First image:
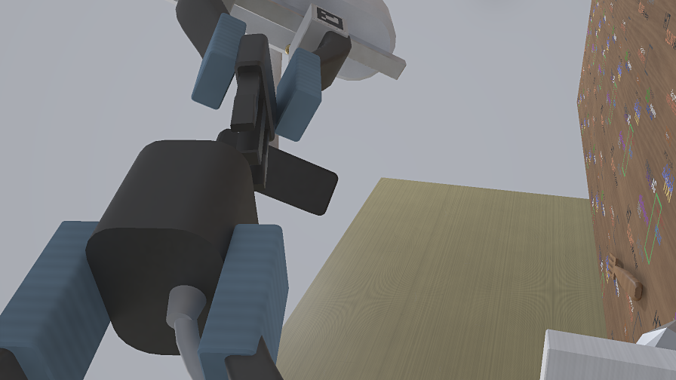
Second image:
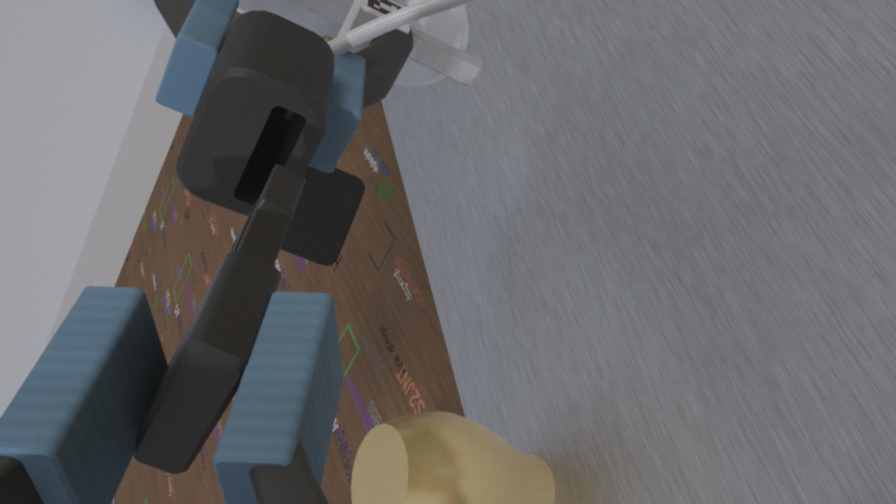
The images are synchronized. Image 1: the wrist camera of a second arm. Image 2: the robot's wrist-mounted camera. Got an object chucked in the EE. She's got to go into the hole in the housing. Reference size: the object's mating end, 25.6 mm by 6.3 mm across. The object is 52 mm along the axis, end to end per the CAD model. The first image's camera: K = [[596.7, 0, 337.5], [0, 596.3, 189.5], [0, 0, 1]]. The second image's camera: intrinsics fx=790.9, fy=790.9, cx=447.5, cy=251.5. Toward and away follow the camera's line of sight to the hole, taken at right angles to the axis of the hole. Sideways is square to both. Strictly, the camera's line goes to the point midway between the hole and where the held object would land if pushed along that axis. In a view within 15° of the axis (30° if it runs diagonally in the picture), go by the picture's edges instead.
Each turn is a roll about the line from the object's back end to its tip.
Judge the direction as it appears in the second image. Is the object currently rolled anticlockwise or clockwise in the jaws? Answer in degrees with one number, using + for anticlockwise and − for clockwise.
-31

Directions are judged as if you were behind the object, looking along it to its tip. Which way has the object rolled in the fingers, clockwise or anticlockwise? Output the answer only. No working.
Clockwise

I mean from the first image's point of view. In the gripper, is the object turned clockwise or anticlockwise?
Anticlockwise

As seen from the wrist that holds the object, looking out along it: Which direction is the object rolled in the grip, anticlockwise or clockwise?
Clockwise
